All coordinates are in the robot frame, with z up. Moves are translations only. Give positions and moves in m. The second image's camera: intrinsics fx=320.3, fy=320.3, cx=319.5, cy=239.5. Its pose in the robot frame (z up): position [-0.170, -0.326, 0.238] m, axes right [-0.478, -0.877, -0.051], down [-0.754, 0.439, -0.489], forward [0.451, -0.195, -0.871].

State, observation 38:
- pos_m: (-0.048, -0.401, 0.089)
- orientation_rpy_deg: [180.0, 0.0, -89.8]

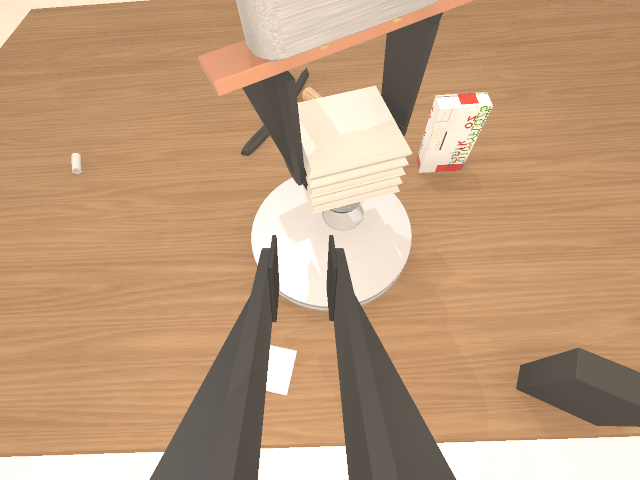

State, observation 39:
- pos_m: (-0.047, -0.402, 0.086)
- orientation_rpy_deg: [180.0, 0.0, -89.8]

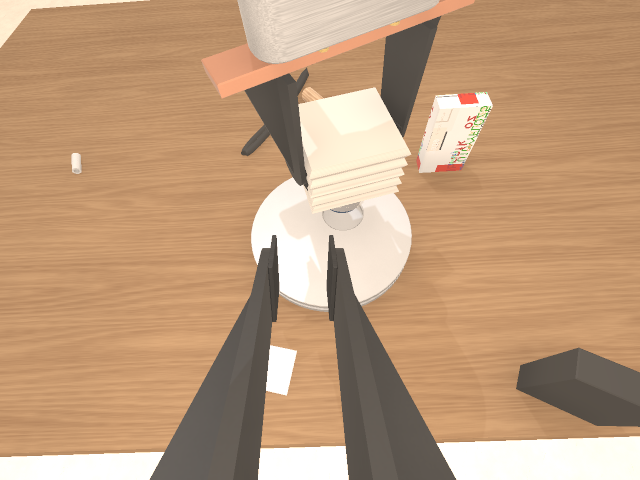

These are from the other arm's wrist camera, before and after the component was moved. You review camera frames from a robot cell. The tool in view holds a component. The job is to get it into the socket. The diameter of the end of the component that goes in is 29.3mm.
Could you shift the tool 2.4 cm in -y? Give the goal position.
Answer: (-0.047, -0.426, 0.086)

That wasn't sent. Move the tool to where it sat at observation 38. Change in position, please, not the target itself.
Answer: (-0.001, 0.001, 0.003)
